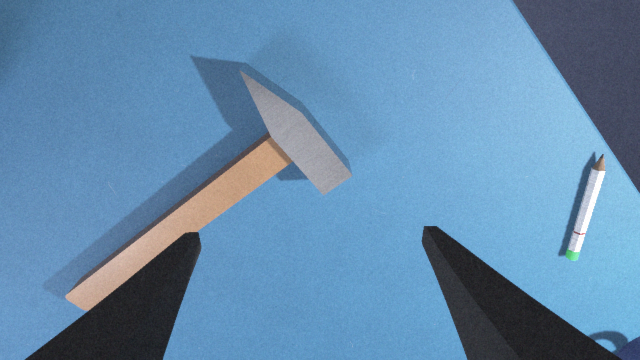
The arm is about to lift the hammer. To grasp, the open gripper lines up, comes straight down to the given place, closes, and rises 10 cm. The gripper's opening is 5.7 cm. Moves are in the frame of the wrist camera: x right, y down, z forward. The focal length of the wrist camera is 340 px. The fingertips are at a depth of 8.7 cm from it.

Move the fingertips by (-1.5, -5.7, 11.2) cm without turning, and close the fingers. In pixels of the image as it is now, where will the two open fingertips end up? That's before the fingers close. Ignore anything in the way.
(242, 108) and (339, 107)

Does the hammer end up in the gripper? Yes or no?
Yes

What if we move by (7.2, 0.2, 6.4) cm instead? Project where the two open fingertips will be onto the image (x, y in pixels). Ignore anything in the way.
(414, 218) and (541, 215)

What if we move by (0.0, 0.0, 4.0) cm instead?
(238, 220) and (390, 216)
